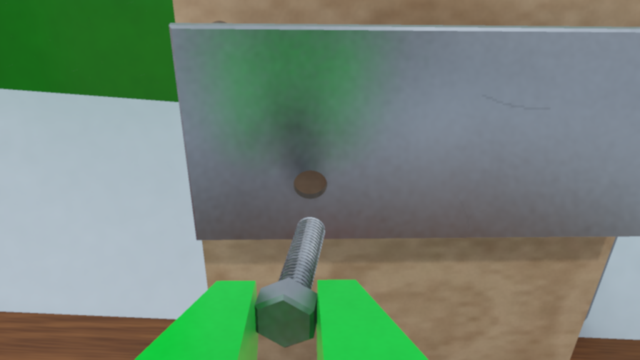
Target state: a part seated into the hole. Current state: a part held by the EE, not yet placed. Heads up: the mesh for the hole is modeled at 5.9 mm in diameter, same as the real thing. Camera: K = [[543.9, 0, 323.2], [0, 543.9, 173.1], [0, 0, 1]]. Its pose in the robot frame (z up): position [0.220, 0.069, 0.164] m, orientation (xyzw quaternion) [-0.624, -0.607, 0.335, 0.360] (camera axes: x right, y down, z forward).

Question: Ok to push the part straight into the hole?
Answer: No. Swing the part's back end 10° right and 6° away from the camera, pivoting on its leading end. Shift the part 4 mm towards the camera. Then push it straight in.

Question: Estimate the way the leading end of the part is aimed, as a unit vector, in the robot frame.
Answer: [-0.98, 0.17, -0.09]

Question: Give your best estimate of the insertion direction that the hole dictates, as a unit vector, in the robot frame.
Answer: [-1.00, 0.00, 0.00]

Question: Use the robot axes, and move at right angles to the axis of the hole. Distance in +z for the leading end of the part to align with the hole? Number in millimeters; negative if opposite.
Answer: 4
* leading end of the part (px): (311, 228)
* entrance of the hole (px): (310, 184)
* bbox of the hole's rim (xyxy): [293, 170, 327, 198]
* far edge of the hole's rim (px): (310, 198)
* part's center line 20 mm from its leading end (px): (288, 305)
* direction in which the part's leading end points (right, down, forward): [0.13, -0.43, 0.89]
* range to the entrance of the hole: 9.6 cm
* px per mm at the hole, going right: 5.7
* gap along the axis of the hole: 7 mm
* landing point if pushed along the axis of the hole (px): (310, 204)
